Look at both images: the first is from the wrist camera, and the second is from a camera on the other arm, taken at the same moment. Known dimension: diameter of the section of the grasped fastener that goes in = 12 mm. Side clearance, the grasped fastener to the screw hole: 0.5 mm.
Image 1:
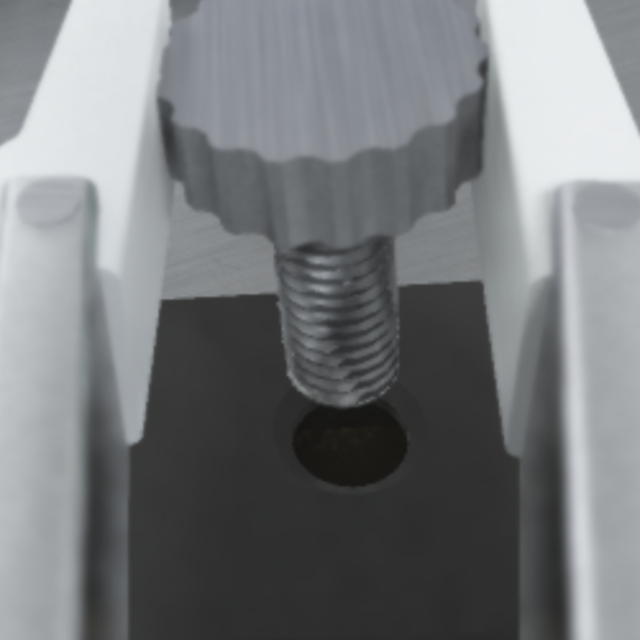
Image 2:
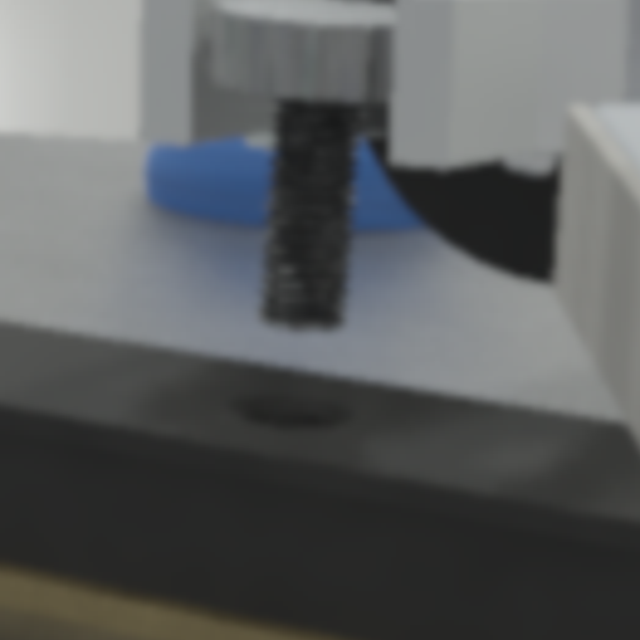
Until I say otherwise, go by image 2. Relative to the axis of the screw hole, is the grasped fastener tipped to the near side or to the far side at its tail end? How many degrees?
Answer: near side, 2 deg

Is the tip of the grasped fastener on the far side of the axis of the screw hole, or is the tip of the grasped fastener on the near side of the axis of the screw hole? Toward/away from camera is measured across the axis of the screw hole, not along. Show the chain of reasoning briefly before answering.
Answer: Image 2: bottom at [301, 322], screw hole at [290, 411]
Image 1: bottom at [343, 366], screw hole at [349, 427]
Let g be the gap along the axis, d the offset away from image 2's camera, and s the offset to the right in image 2
s ≈ 0.7 mm
In image 2 it looks 11.6 mm out along the axis: 0.97 g + 0.24 d = 11.6
In image 1 it looks 6.3 mm out along the axis: 0.59 g - 0.73 d - 0.35 s = 6.3
Solving: g = 11.8 mm, d = 0.6 mm
Answer: far side
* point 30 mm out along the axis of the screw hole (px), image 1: [341, 238]
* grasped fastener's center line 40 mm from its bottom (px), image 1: [317, 57]
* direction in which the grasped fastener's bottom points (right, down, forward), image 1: [0.14, 0.78, 0.60]
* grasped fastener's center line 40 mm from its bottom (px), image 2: [325, 13]
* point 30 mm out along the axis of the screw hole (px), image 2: [305, 183]
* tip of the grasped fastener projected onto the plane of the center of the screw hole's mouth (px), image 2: [295, 411]
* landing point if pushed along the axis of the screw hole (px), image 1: [346, 434]

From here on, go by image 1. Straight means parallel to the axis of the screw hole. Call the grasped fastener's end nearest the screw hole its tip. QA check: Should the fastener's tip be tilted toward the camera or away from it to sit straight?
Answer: The tip should be tilted 2° away from the camera.

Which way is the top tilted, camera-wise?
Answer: Away from the camera.

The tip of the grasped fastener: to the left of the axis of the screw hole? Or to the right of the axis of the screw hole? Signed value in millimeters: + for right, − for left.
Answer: -0.3
